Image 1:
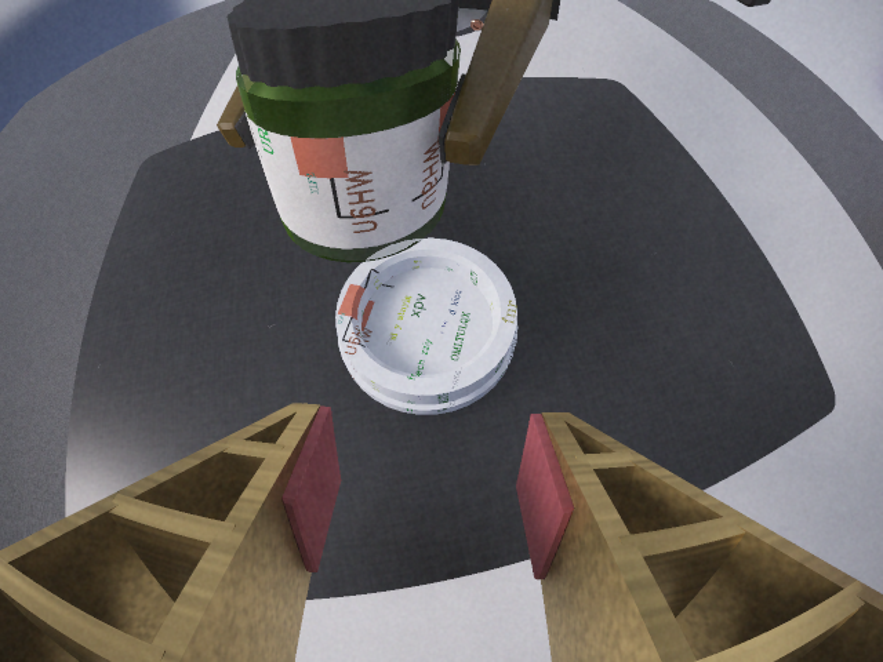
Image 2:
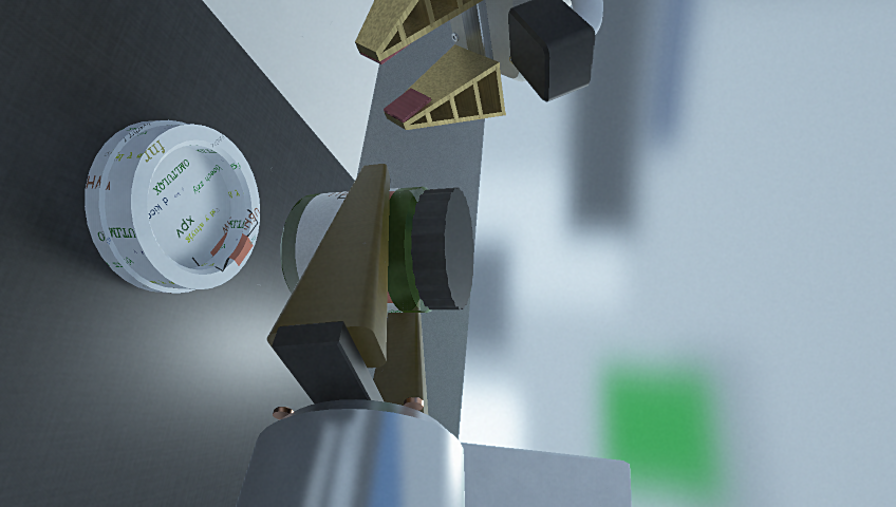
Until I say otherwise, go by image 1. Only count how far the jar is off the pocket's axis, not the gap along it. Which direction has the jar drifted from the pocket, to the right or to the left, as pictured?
It has drifted to the left.
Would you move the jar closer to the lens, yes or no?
Yes
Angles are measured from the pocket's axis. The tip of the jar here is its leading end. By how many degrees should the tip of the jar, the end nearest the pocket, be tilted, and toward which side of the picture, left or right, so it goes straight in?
4° to the right
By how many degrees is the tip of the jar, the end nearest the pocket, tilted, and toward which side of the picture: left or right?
4° to the left
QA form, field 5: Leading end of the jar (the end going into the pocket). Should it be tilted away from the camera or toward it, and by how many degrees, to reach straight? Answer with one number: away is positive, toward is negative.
-2°
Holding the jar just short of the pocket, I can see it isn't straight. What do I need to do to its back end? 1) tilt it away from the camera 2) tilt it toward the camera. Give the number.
1
